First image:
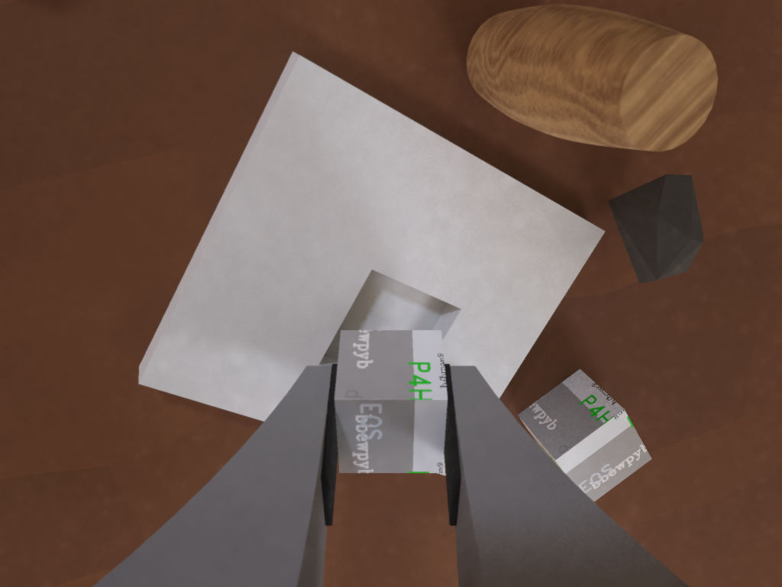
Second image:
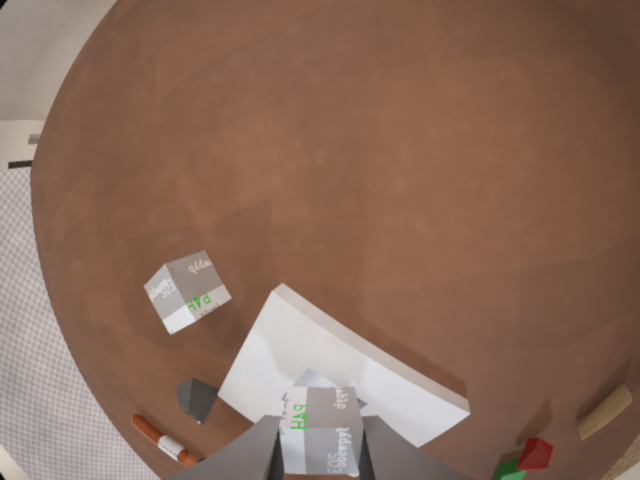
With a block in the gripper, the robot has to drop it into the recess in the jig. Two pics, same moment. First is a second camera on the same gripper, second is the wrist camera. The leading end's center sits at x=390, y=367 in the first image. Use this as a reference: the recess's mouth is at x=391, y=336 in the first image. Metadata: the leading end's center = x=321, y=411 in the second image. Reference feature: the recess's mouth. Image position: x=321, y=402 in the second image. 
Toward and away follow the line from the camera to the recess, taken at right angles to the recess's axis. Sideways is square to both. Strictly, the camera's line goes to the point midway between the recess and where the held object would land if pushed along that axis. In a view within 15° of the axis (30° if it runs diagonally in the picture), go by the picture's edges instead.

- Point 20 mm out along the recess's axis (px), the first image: x=417, y=375
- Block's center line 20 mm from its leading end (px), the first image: x=390, y=428
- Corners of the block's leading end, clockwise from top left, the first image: x=340, y=330, x=441, y=330, x=437, y=401, x=344, y=401
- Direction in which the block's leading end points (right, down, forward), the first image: [0.00, -0.60, 0.80]
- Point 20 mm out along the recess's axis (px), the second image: x=304, y=438
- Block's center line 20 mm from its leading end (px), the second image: x=321, y=447
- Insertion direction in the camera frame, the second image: [0.29, -0.19, 0.94]
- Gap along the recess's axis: 8.0 mm
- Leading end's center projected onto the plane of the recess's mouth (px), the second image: x=327, y=397
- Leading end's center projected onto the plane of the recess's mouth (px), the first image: x=381, y=352

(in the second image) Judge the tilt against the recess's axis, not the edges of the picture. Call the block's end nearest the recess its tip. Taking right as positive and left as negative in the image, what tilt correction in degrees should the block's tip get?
14°

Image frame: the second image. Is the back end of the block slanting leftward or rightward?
It slants rightward.

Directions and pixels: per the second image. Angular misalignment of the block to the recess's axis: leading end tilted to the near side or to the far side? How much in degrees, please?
Far side, 16°

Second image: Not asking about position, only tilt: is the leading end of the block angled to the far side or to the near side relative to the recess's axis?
Far side

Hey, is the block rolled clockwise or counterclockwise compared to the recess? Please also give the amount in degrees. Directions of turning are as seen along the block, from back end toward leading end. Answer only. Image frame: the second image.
Counterclockwise, 32°

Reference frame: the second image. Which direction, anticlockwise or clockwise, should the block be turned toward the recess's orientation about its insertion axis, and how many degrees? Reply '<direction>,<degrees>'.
clockwise,32

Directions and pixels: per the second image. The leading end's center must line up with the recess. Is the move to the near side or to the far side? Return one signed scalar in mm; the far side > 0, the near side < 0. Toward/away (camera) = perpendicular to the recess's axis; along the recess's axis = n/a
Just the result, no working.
4.7

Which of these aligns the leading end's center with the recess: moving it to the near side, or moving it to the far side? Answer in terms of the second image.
Far side
